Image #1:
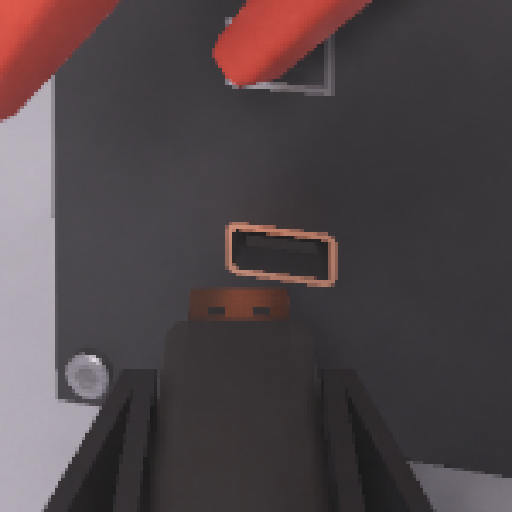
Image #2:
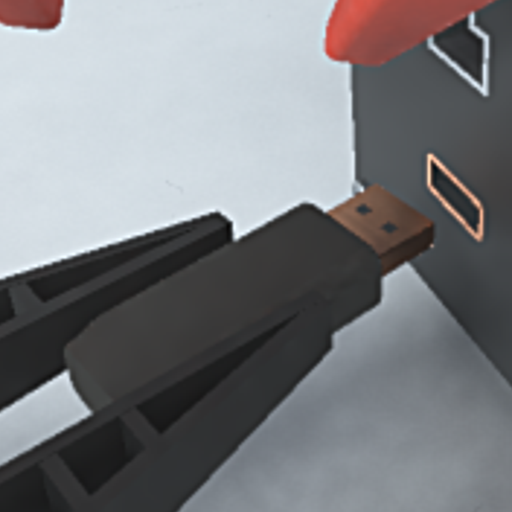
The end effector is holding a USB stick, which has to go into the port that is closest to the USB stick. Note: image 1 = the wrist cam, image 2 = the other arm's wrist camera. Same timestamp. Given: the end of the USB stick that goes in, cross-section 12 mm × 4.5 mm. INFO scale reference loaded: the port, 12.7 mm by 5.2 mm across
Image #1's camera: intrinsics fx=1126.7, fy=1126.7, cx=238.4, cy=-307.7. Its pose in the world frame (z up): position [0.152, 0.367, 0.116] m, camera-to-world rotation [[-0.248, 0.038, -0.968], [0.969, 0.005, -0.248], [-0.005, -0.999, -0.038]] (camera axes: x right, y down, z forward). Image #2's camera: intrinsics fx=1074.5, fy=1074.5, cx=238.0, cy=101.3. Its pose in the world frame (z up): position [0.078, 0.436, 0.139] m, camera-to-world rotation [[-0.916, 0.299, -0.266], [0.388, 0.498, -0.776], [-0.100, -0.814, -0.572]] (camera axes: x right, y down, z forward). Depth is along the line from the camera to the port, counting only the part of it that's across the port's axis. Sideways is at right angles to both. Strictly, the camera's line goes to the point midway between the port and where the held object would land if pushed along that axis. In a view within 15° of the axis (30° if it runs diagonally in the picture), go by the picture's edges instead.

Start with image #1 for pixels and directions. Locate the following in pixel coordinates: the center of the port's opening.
(280, 254)
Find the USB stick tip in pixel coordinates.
(238, 305)
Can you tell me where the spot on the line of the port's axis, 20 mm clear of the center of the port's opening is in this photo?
(242, 348)
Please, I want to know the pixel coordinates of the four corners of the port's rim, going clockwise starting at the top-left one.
(232, 228), (329, 240), (329, 281), (232, 267)
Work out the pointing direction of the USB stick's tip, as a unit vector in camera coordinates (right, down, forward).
[0.00, 0.00, 1.00]
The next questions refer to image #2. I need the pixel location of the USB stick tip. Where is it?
(405, 213)
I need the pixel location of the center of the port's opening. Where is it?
(454, 195)
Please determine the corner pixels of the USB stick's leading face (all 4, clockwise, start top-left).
(376, 181), (436, 221), (435, 246), (376, 205)
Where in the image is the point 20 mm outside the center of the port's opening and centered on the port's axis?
(326, 243)
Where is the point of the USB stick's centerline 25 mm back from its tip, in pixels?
(269, 294)
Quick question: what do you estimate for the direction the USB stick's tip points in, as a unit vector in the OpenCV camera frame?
[0.79, -0.38, 0.47]
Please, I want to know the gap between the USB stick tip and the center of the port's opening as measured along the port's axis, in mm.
5.5
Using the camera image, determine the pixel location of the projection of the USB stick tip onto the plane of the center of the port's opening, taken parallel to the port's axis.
(438, 201)
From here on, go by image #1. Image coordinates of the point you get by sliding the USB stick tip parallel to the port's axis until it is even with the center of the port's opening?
(249, 280)
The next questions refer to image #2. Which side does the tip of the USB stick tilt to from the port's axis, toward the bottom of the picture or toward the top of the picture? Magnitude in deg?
8.6° up
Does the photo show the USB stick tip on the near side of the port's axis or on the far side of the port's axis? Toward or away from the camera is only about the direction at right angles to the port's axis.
far side
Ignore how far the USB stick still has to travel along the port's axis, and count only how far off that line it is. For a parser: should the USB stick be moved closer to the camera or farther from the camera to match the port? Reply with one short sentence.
It should be moved closer to the camera.
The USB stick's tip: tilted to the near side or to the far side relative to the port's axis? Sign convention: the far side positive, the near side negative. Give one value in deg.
11.7
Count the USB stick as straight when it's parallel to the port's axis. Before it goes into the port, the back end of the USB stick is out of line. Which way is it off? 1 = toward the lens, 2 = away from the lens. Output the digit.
1
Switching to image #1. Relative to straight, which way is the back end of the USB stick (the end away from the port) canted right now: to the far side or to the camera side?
Camera side
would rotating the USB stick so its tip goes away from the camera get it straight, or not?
no
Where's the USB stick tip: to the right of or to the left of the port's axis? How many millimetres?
2.3 mm left
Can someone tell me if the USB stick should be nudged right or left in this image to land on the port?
It should be nudged right.
